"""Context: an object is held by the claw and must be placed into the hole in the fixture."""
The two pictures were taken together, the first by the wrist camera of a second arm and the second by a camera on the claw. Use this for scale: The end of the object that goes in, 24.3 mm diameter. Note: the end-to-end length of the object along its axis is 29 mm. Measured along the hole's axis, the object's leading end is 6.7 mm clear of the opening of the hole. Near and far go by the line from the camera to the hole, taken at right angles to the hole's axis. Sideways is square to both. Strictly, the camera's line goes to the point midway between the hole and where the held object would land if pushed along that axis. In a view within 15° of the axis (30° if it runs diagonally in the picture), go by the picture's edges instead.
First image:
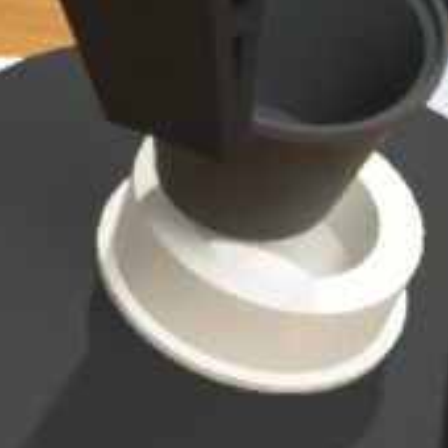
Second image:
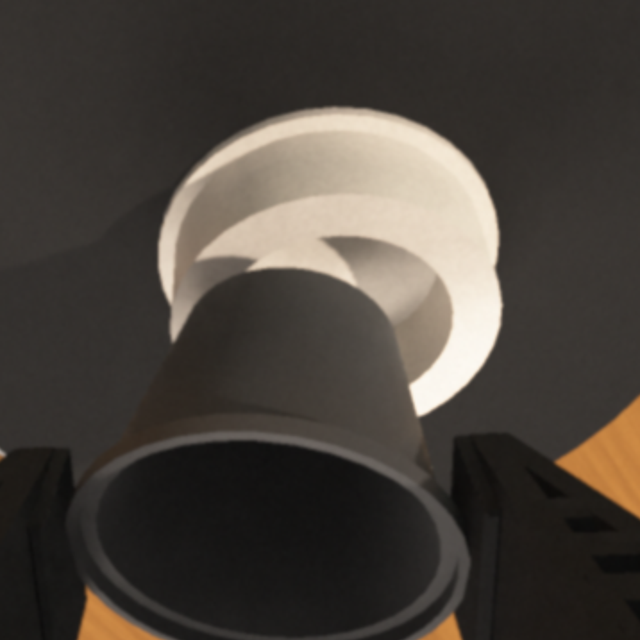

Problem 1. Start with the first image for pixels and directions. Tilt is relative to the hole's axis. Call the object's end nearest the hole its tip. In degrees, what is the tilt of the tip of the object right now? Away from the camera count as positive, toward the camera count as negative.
+7°

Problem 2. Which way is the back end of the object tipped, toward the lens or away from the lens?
Toward the lens

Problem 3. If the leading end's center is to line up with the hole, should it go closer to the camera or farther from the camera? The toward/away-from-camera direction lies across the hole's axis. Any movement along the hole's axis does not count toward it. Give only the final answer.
Farther

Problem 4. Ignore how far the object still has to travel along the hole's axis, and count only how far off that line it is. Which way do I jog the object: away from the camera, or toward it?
away

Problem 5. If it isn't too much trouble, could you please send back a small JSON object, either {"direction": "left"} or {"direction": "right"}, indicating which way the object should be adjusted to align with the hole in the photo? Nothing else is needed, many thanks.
{"direction": "right"}

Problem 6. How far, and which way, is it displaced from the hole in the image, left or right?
5 mm left

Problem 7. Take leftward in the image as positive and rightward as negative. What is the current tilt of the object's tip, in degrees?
-3°

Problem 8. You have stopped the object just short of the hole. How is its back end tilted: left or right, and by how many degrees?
Left, 3°
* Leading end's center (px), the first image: (246, 169)
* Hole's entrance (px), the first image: (278, 201)
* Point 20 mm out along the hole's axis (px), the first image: (323, 93)
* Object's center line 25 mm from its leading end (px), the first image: (286, 37)
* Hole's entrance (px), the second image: (335, 329)
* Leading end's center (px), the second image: (289, 350)
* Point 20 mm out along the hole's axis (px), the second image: (349, 458)
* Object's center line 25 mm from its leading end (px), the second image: (268, 531)
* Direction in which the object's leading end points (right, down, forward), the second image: [0.11, -0.70, 0.70]
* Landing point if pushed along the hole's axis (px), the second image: (287, 310)
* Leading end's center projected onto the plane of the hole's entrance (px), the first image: (232, 204)

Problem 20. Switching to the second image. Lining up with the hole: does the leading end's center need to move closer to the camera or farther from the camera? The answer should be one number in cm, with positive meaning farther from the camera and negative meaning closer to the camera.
0.4

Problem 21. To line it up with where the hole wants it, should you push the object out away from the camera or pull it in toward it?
Push out
